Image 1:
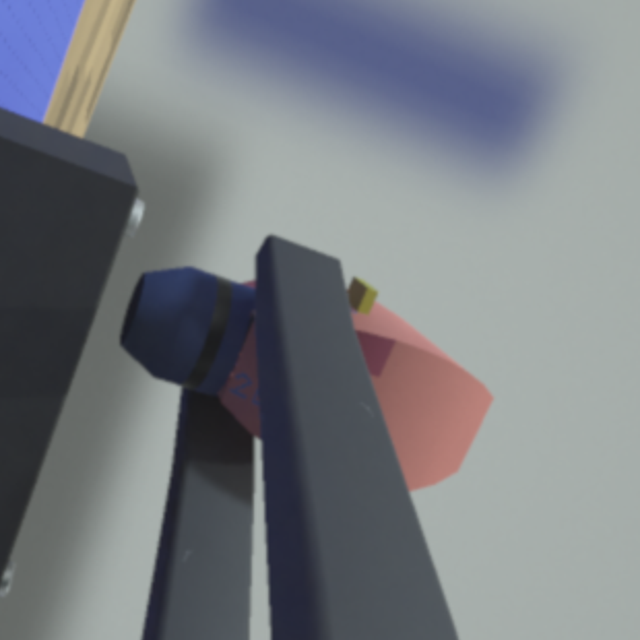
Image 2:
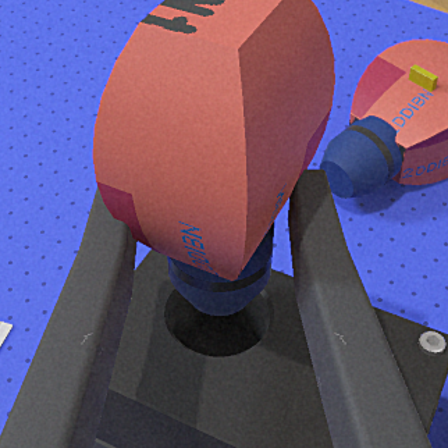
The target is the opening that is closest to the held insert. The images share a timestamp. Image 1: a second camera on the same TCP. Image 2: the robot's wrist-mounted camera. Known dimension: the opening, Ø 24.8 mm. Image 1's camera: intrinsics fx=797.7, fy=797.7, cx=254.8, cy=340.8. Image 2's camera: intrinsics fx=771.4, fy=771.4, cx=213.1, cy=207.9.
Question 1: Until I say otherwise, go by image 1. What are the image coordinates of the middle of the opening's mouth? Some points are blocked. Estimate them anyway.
(88, 292)
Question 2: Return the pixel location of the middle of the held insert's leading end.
(131, 308)
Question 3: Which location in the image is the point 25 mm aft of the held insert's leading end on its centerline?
(248, 346)
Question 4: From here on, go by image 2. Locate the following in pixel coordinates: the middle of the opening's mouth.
(219, 312)
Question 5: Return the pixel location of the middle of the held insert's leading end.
(219, 290)
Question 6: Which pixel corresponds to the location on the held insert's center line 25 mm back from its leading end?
(220, 213)
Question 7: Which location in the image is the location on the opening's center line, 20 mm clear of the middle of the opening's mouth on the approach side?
(219, 256)
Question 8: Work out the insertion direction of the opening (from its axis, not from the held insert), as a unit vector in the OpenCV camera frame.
[0.00, 0.72, 0.69]
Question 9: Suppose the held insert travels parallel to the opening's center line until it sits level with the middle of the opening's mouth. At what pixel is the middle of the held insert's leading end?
(219, 314)
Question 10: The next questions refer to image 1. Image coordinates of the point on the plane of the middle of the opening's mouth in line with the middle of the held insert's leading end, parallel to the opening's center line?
(87, 294)
